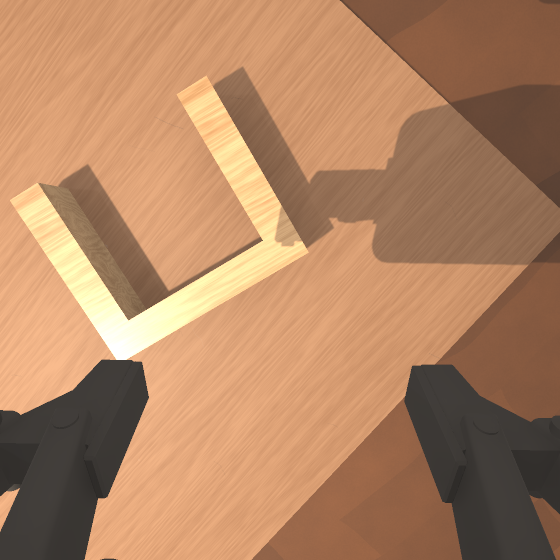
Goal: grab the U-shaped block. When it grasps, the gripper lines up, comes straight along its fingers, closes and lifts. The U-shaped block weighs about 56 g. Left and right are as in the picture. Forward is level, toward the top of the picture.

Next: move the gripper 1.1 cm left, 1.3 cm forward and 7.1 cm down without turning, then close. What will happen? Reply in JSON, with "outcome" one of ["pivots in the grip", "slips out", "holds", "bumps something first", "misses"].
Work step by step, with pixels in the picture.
Open fingertips: (176, 286) and (328, 288)
Their height above the table: 3.7 cm
Way in: clear.
Between the pads: nothing. They close 1.1 cm short of it.
Answer: {"outcome": "misses"}
